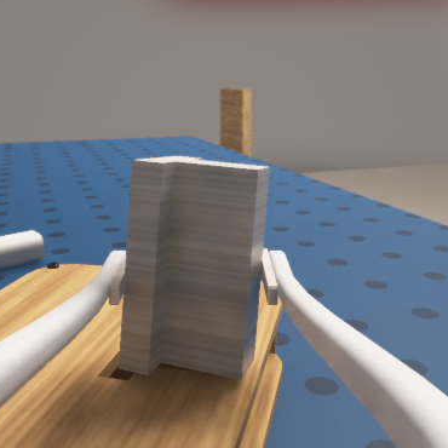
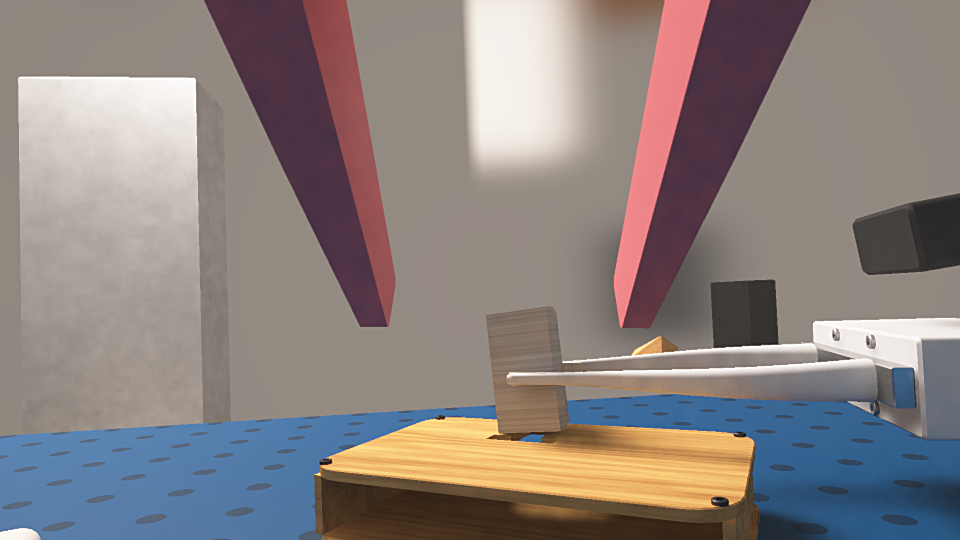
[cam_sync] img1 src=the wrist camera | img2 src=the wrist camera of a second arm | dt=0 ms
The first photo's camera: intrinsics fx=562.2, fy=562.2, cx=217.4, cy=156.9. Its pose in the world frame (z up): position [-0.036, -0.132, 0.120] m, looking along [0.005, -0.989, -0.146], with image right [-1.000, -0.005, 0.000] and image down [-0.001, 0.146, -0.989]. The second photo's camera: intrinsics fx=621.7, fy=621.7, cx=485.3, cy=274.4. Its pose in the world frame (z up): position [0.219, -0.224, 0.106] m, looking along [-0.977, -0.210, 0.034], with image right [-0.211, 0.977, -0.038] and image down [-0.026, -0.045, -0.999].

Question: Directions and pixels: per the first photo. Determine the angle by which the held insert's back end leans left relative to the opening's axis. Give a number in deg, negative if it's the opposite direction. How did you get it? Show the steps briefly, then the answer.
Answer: Tip at [194, 357]
30 mm back along its center line: [203, 233]
If it were straight, that would be at [193, 235]
The difference has a component of 10.4 px right
At about 4.32 px/mm, that's 10.4 / 4.32 = 2.4 mm
Its back end leans asin(2.4 / 30) = 5° that way, so its tip points left
Final answer: -5

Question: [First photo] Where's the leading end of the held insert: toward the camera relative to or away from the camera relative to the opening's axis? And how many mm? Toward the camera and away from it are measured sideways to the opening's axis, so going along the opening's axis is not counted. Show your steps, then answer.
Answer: The first photo: tip at [194, 357], opening at [172, 354]
The second photo: tip at [543, 426], opening at [531, 433]
Let g be the gap along the axis, d the offset away from the first photo's camera, and s the offset to the right in the first photo
s ≈ 5.3 mm
In the first photo it looks -0.9 mm out along the axis: 0.89 g + 0.46 d - 0.01 s = -0.9
In the second photo it looks 4.8 mm across the axis (right is positive): -1.0 d + 0.08 s = 4.8
Solving: g = 1.3 mm, d = -4.4 mm
Final answer: Toward, 4.4 mm

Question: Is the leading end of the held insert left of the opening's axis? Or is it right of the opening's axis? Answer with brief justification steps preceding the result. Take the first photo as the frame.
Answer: Tip at [194, 357], opening at [172, 354]
Gap along the axis ≈ 1.4 mm
Pushed straight in, it lands at [194, 363]
Its miss has a component of 22.2 px right
Scale that way ≈ 4.16 px/mm
Offset = 22.2 / 4.16 = 5.3 mm
Final answer: Right

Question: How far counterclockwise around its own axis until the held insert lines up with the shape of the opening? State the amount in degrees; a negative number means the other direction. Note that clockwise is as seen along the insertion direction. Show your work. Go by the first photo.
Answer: Across its tip, its midline runs from [143, 347] to [248, 369]
Matched to the opening, that would run from [142, 348] to [249, 367]
So it's rolled about 4° clockwise
Final answer: +4

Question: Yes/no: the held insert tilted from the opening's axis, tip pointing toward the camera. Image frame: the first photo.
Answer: Yes

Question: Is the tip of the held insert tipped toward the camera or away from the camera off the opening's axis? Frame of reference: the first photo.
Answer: Toward

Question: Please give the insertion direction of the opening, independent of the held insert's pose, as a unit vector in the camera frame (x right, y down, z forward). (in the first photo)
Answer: [0.00, 0.99, 0.15]

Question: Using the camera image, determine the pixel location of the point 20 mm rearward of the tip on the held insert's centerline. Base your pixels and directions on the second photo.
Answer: [537, 376]

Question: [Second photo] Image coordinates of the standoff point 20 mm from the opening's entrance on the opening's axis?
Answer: [529, 382]

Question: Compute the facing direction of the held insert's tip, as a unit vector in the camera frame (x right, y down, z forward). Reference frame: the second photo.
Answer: [0.11, 0.99, -0.13]

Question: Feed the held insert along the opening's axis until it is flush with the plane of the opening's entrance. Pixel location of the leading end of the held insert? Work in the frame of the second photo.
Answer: [543, 430]

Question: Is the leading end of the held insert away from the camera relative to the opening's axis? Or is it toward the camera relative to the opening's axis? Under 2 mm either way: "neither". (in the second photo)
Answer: Away

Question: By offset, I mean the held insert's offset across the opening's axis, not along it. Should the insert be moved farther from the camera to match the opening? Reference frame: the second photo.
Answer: No
